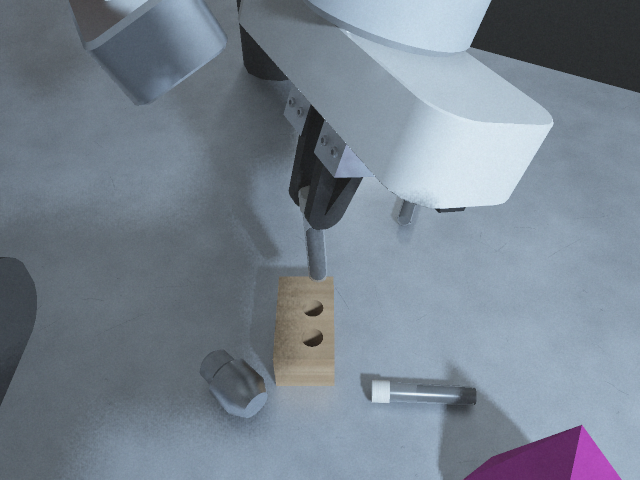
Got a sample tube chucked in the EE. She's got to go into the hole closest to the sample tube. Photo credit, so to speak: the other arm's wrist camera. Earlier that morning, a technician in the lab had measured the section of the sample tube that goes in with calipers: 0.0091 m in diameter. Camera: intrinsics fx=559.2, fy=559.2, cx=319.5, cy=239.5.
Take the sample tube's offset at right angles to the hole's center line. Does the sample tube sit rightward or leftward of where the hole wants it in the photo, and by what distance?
Rightward, 3.2 mm
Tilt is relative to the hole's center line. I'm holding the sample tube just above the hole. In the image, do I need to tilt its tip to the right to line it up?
No
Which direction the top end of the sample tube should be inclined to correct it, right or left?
It should be inclined to the right.
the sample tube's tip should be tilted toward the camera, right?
no
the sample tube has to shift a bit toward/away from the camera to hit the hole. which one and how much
toward, 1.3 mm
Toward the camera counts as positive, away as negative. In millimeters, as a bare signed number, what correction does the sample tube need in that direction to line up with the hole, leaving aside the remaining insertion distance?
1.3
